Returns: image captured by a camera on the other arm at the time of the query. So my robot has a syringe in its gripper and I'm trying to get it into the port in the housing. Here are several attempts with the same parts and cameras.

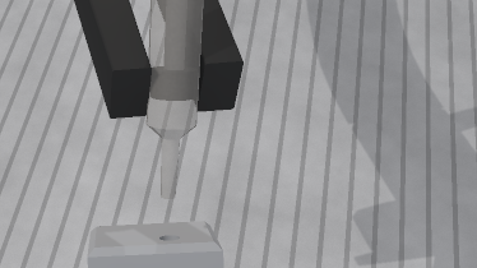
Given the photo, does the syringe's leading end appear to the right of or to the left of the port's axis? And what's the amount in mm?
0 mm
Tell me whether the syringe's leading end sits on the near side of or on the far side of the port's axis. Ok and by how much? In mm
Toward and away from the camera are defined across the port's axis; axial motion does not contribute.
0 mm
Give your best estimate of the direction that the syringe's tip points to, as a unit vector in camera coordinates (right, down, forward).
[0.00, 0.96, 0.29]

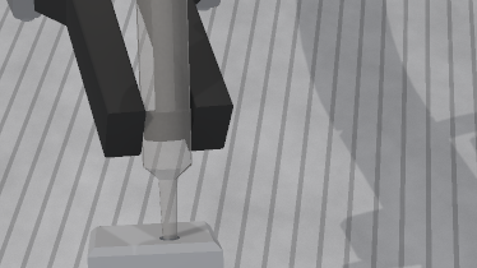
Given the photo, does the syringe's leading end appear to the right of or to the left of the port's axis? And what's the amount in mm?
0 mm
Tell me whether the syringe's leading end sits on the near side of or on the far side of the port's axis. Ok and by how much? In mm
0 mm
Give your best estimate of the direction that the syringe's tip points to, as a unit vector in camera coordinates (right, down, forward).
[0.06, 0.98, 0.20]

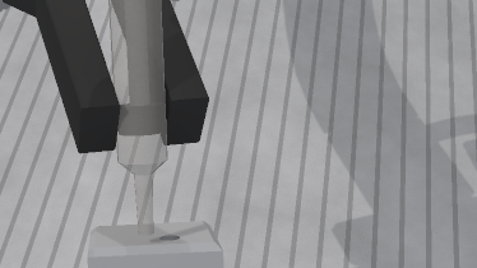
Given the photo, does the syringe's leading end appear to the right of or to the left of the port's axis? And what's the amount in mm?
left, 5 mm
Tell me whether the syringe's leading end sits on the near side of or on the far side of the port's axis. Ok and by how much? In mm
near side, 4 mm
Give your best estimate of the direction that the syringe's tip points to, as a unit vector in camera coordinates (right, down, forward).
[0.07, 0.98, 0.21]

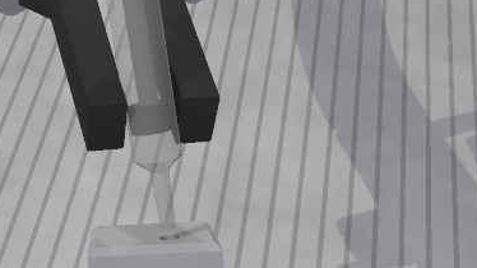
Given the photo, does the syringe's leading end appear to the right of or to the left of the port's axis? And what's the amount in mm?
0 mm
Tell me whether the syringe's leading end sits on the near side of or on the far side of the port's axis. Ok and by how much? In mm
0 mm
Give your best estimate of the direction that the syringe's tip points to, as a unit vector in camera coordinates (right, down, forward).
[0.18, 0.95, 0.24]
